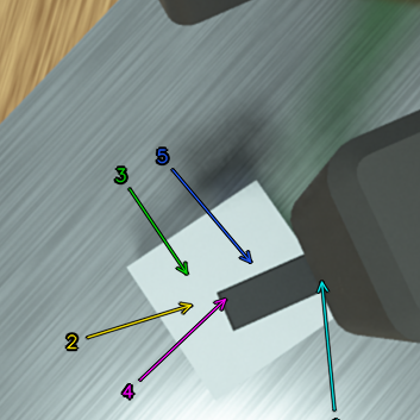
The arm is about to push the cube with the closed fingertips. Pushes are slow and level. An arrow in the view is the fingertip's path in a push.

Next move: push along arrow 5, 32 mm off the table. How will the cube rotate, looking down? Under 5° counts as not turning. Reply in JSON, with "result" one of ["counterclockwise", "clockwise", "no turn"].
{"result": "clockwise"}
